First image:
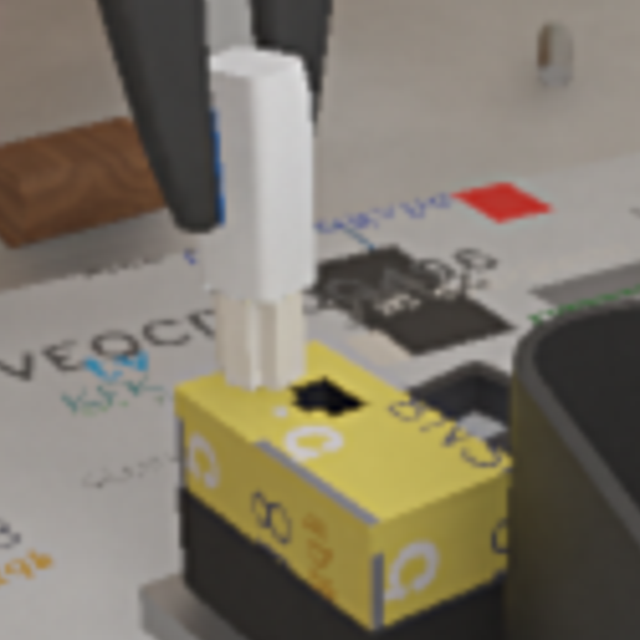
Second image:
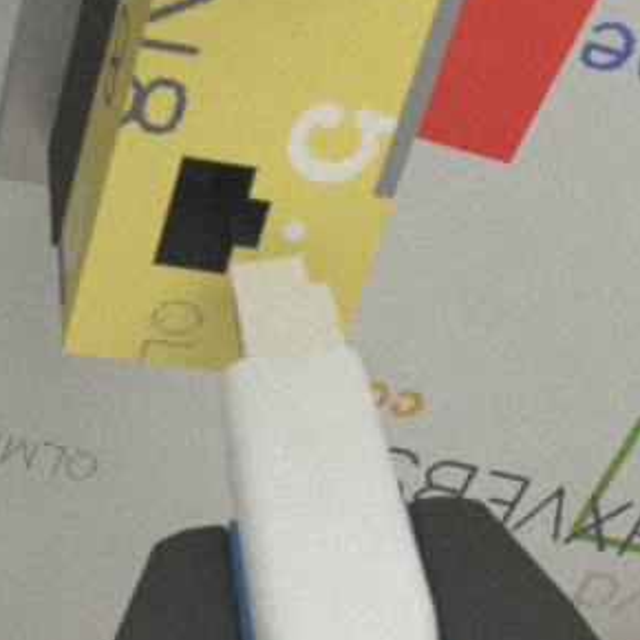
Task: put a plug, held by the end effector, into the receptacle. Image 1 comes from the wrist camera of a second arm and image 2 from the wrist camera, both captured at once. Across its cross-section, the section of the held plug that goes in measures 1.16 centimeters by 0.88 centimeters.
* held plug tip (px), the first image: (260, 373)
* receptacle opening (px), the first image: (328, 397)
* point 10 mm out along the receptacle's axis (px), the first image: (326, 337)
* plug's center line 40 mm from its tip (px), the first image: (251, 123)
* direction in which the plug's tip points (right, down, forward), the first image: [0.01, 0.92, 0.40]
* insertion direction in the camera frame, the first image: [0.02, 0.92, 0.39]
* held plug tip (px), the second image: (270, 309)
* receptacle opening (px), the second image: (204, 216)
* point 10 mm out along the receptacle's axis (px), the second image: (215, 281)
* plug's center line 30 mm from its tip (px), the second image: (321, 541)
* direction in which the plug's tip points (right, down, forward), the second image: [-0.11, -0.49, 0.86]
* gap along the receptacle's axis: 3.6 mm
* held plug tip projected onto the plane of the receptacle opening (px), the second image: (265, 286)
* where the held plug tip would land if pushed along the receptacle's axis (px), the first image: (261, 394)

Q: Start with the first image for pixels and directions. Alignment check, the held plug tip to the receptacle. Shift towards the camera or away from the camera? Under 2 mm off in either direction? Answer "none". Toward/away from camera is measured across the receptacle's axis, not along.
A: none

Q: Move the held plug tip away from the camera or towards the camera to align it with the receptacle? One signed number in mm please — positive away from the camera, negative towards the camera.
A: -1.5

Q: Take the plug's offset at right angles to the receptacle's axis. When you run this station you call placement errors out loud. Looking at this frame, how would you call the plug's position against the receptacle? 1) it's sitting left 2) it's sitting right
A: 1

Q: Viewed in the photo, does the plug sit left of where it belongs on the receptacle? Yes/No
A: Yes

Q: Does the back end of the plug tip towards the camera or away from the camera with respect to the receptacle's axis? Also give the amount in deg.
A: towards, 0.3°

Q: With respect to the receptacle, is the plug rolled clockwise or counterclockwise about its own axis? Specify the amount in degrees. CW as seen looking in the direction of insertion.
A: counterclockwise, 19.1°

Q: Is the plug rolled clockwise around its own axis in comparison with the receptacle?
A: no
